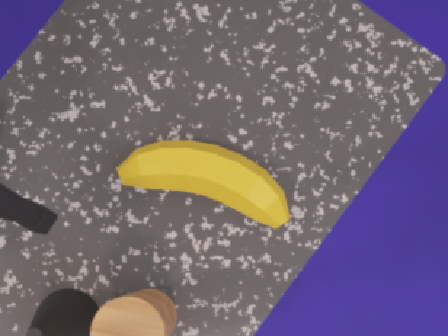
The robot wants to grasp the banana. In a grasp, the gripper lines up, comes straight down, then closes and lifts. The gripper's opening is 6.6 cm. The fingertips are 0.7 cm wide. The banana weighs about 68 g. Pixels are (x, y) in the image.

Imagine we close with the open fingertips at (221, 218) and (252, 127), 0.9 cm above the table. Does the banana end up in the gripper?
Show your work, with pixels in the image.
Way in: clear.
The fingers overlap it by 2.1 cm from their tips.
Width at the pads: 3.4 cm
Once gripped, the pads press on it head-on.
Weight: about 68 g
Center of mass: (207, 176), 1.6 cm horizontally from the middle of where it's gripped
The pads can hold that.
Answer: Yes
